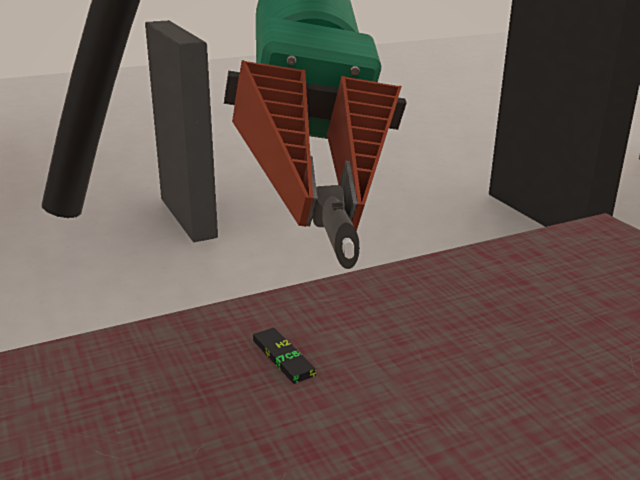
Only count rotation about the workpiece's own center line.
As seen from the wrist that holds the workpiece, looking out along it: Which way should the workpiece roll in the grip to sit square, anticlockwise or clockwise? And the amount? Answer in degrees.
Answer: 13° anticlockwise
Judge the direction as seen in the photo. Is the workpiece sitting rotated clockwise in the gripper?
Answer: no
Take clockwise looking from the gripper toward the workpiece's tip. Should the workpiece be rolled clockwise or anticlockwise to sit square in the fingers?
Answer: anticlockwise
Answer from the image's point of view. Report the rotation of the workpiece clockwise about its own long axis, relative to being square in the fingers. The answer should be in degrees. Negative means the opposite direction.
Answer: -13
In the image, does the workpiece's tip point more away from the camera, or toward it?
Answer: toward
